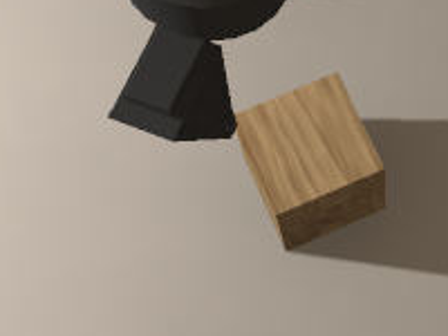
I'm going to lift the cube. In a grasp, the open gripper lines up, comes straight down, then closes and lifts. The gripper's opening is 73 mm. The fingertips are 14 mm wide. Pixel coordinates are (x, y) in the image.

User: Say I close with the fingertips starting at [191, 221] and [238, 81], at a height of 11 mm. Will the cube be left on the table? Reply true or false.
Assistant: true
